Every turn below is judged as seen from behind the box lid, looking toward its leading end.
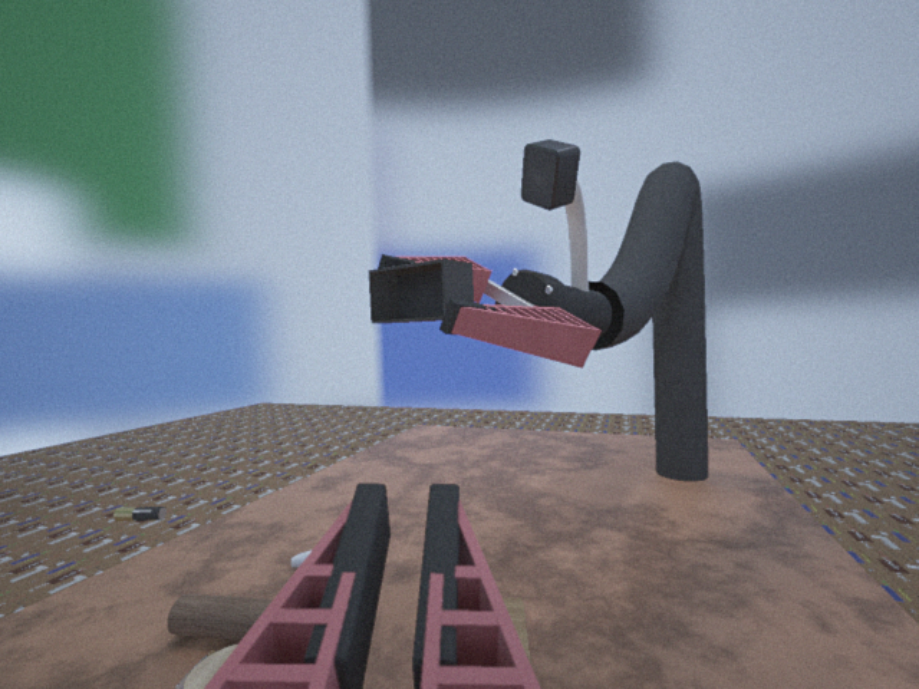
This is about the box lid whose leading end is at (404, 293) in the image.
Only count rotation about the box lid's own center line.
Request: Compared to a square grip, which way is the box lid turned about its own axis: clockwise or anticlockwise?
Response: clockwise
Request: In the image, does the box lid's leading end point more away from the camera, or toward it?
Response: toward
